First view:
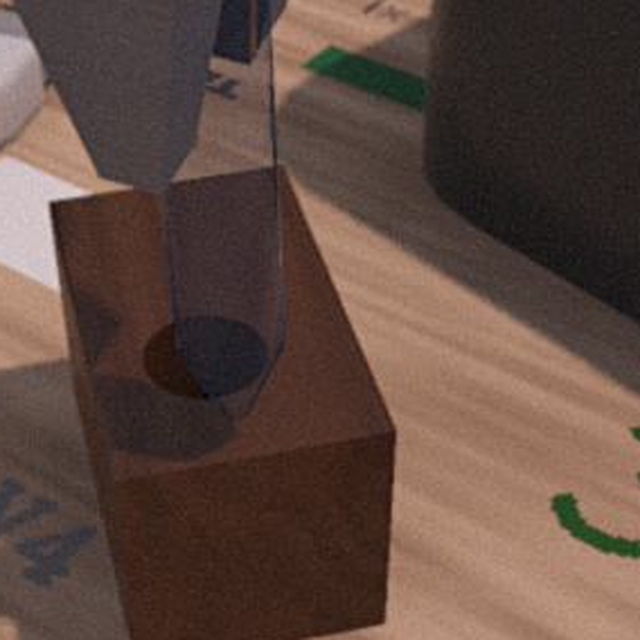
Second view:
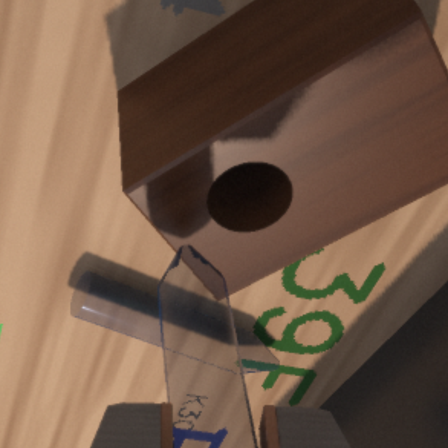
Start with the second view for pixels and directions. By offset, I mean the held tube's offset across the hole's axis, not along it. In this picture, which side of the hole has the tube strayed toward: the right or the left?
It has strayed toward the left.
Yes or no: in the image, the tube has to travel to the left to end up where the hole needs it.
No
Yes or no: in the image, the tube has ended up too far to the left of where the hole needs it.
Yes
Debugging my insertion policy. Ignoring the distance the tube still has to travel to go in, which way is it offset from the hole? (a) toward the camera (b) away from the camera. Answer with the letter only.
b
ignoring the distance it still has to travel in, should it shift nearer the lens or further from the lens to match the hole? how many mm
nearer the lens, 5.6 mm
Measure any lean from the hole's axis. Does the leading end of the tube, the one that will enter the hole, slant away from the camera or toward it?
away
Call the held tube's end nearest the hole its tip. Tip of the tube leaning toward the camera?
No
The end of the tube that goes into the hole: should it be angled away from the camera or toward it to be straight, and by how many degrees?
Toward the camera, 2°
